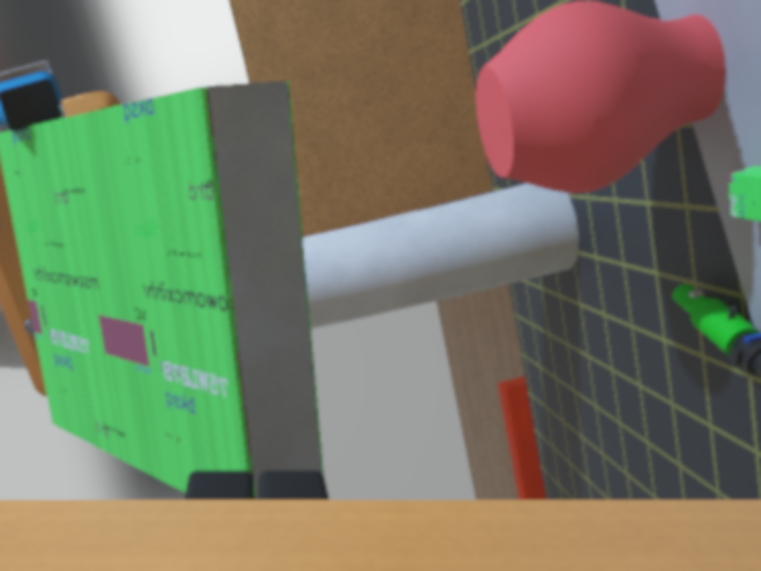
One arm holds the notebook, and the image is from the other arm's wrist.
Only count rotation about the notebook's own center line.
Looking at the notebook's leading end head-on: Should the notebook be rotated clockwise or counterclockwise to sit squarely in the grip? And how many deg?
Counterclockwise, 11 degrees
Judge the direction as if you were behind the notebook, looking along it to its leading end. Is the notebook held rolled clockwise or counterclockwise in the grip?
Counterclockwise
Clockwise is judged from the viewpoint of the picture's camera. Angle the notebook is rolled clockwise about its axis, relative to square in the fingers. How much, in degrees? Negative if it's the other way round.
11
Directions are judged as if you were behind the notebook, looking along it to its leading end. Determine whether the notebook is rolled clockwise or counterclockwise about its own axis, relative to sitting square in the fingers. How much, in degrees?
Counterclockwise, 11 degrees
